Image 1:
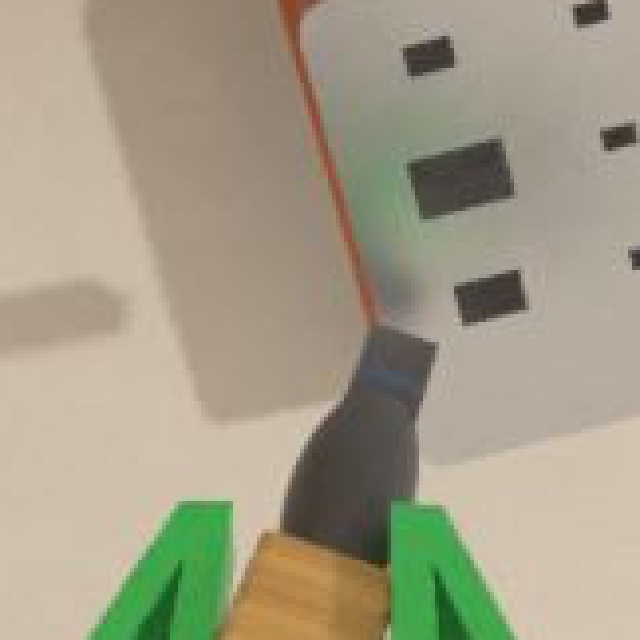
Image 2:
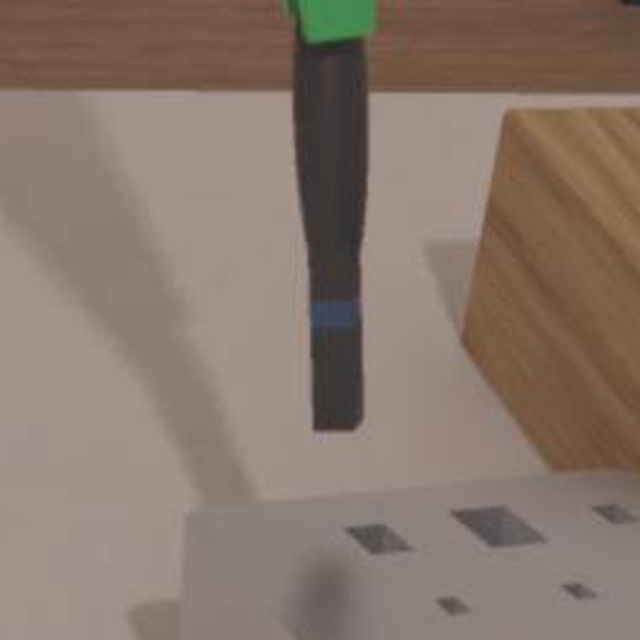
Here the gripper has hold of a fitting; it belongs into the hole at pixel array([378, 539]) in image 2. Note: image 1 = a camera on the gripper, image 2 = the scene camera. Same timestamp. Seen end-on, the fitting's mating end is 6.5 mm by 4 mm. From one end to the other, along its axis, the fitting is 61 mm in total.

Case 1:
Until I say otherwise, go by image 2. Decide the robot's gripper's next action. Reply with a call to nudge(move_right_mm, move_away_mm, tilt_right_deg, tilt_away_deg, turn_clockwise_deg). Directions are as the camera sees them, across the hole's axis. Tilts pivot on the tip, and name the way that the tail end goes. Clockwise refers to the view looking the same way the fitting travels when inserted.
nudge(4.3, -8.7, 5, -9, -33)

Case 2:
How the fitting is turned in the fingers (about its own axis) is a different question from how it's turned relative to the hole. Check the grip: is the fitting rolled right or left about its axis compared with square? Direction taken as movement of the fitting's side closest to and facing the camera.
left

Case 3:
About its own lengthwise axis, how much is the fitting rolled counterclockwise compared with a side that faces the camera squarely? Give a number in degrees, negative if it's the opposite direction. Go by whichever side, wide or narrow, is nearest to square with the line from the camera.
-9
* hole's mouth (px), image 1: (491,297)
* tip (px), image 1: (399,350)
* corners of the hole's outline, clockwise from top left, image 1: (452,286), (519,268), (529,309), (463,326)
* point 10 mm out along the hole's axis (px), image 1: (502,329)
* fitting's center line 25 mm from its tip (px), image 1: (361,464)
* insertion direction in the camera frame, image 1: [-0.03, -0.26, 0.96]
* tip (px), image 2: (338,426)
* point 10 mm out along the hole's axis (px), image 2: (384,437)
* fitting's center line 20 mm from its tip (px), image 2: (333,216)
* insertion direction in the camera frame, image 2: [-0.02, 0.94, 0.33]
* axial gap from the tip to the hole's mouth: 8 mm
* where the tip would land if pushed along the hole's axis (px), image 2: (334,501)
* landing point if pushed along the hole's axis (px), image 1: (395,324)

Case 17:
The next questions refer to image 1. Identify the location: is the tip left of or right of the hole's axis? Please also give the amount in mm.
10 mm left

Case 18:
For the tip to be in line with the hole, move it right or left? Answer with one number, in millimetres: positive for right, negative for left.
10
